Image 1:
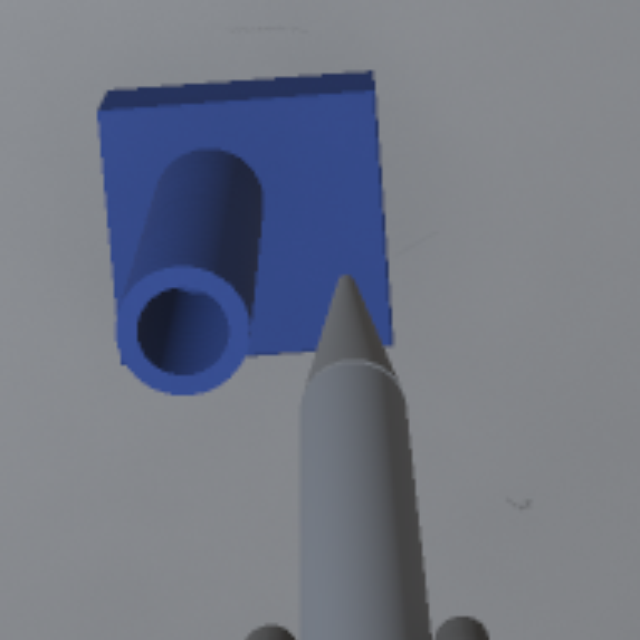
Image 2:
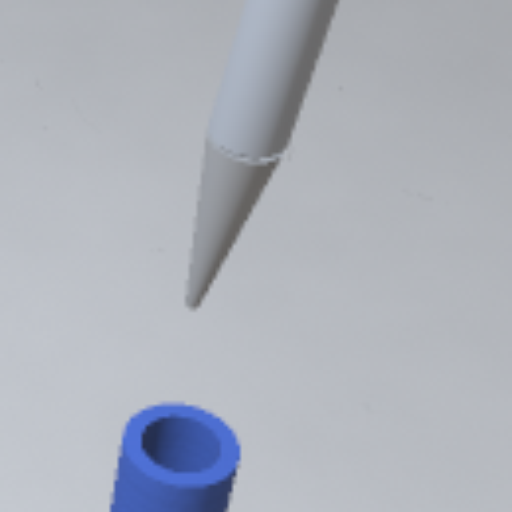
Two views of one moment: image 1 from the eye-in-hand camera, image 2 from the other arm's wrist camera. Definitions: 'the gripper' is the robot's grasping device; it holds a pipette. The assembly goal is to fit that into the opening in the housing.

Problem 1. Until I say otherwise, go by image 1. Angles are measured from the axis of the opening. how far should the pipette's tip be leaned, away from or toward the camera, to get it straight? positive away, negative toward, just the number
+5°
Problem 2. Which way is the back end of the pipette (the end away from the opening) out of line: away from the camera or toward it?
Away from the camera
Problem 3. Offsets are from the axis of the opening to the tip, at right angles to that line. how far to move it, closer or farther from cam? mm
farther, 9.6 mm
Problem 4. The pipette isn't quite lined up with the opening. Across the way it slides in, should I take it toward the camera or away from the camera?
away
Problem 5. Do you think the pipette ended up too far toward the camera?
Yes
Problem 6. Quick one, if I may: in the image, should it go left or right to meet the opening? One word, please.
left
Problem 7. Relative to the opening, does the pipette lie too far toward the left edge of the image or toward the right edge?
It lies too far toward the right edge.
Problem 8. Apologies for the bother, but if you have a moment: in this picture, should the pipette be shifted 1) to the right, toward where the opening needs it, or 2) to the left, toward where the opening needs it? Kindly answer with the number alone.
2
